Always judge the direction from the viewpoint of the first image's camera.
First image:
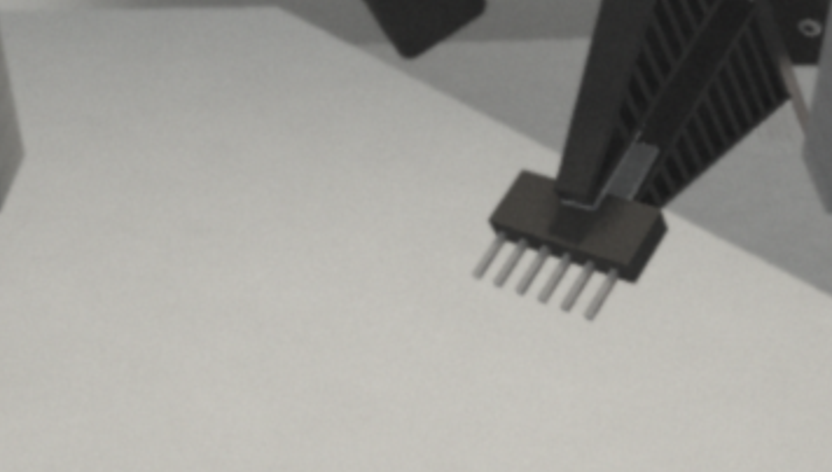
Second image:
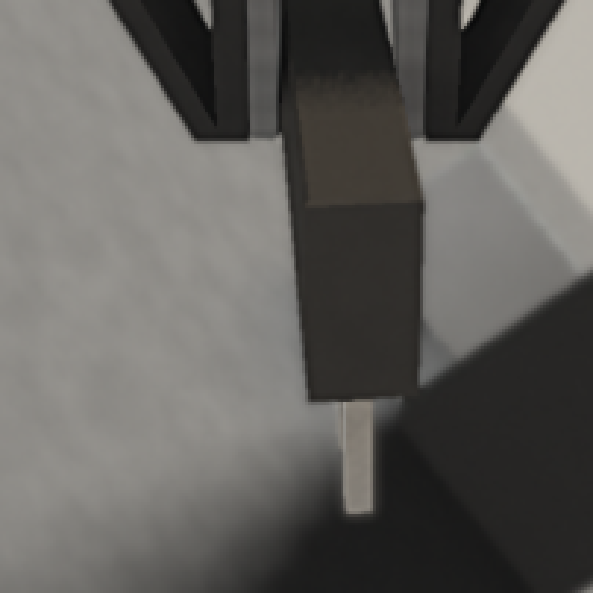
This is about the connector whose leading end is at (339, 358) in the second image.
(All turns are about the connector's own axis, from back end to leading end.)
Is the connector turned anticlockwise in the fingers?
No
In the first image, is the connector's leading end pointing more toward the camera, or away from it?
Toward
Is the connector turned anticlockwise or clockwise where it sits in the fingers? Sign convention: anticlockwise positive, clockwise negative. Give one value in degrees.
-5
